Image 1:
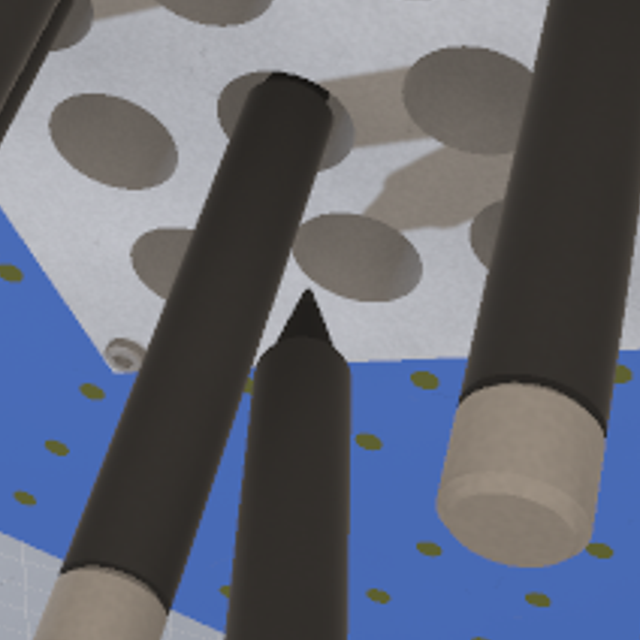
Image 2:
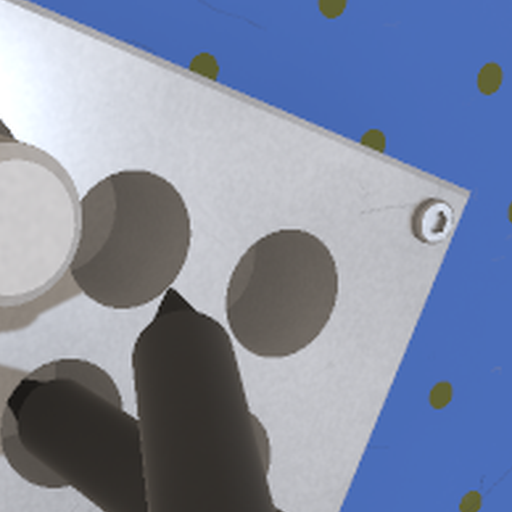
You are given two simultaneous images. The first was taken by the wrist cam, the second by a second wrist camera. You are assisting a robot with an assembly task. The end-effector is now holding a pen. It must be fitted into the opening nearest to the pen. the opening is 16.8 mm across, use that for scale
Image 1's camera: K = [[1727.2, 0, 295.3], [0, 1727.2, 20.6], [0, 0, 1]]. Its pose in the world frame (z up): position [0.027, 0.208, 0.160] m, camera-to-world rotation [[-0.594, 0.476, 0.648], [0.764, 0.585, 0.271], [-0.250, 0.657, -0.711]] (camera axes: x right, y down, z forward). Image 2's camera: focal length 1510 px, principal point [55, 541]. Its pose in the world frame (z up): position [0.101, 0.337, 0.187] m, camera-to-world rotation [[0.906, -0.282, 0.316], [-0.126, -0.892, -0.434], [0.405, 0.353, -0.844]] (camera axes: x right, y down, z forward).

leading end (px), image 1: [308, 292]
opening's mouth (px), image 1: [356, 258]
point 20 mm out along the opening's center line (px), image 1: [318, 388]
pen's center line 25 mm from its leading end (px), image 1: [300, 408]
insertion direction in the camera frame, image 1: [0.25, -0.66, 0.71]
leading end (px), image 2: [171, 292]
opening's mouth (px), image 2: [129, 240]
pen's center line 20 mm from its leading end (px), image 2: [183, 361]
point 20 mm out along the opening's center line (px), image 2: [211, 274]
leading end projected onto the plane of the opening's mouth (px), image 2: [138, 277]
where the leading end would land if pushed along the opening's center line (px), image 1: [324, 239]
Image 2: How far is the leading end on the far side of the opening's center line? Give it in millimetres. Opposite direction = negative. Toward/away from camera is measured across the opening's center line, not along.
+3.1
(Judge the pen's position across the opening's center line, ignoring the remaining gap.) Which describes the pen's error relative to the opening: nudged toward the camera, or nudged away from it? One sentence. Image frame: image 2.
It's nudged away from the camera.
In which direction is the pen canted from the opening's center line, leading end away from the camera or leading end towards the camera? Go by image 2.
away
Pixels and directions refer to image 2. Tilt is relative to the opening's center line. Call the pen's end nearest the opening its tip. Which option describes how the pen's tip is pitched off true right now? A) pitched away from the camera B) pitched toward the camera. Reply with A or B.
A
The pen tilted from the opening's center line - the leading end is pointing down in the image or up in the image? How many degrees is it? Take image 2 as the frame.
17 deg up
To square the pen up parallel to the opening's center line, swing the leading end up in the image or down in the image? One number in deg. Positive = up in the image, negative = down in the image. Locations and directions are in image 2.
-17
